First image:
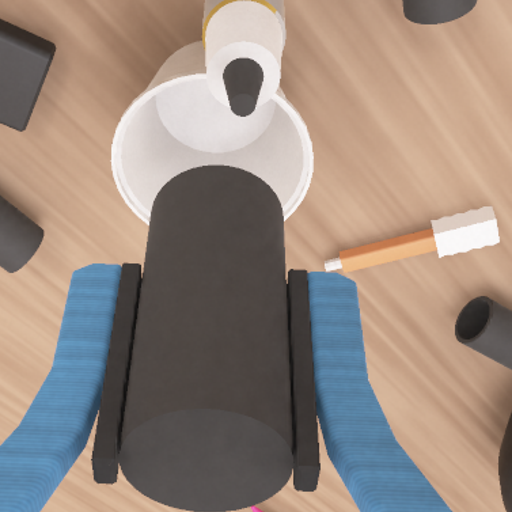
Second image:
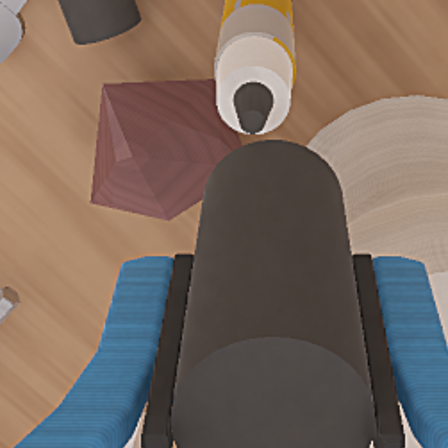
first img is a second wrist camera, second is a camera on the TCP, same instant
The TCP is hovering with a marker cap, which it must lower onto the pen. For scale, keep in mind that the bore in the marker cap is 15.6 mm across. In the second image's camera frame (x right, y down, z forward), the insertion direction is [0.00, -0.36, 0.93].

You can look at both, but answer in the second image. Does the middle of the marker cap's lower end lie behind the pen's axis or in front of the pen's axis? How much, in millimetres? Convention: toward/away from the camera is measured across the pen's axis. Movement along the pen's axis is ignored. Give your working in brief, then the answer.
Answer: The second image: leading end at [273, 203], pen at [252, 122]
The first image: leading end at [217, 219], pen at [242, 105]
Let g be the gap along the axis, d the offset away from the second image's camera, and s the offset to the right in the second image
s ≈ 3.3 mm
In the second image it looks 10.5 mm out along the axis: 0.4 g + 0.92 d - 0.03 s = 10.5
In the first image it looks 15.4 mm out along the axis: 0.5 g - 0.86 d - 0.05 s = 15.4
Solving: g = 29.1 mm, d = -1.2 mm
Final answer: in front, 1.2 mm
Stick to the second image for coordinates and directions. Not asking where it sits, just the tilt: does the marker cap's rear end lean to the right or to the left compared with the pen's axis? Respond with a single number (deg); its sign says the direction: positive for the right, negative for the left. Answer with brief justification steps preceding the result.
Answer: Leading end at [273, 203]
30 mm back along its center line: [273, 342]
If it were straight, that would be at [273, 343]
The difference has a component of 0.1 px to the left
At about 9.74 px/mm, that's 0.1 / 9.74 = 0.0 mm
Its rear end leans asin(0.0 / 30) = 0° that way
Final answer: 0
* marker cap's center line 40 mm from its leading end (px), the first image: [206, 449]
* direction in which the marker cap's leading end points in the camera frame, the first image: [0.03, -0.73, 0.69]
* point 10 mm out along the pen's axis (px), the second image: [251, 148]
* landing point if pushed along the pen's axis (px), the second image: [273, 116]
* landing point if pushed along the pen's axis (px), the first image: [222, 110]
